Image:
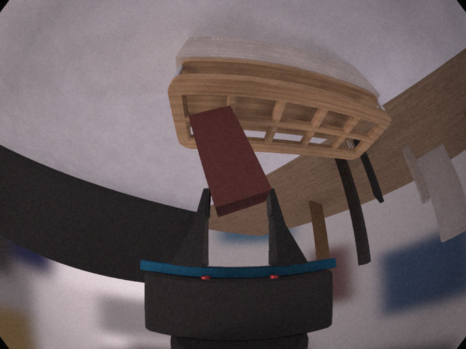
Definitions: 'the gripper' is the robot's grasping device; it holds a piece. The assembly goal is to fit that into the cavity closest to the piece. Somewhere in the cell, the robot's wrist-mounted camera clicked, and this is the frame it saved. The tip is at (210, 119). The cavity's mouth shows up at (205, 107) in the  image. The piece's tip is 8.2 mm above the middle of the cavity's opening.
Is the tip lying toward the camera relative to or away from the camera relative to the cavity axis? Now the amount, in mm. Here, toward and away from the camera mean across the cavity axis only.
Away, 5.2 mm
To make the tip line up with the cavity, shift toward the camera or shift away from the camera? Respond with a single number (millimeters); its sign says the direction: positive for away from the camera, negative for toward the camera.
-5.2
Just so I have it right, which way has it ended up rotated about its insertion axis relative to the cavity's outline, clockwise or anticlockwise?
Anticlockwise
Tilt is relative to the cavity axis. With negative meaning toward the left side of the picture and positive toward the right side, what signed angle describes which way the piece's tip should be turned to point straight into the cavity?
+18.6°
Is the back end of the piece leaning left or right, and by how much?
Right, 18.6°
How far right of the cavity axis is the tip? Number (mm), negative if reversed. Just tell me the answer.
+5.3
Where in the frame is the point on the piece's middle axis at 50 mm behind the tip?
(230, 171)
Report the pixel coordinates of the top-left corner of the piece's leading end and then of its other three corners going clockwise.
(188, 115), (230, 105), (230, 124), (193, 133)
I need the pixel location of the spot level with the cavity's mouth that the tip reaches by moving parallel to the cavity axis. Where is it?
(211, 113)
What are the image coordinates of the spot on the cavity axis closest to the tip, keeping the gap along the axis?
(204, 114)
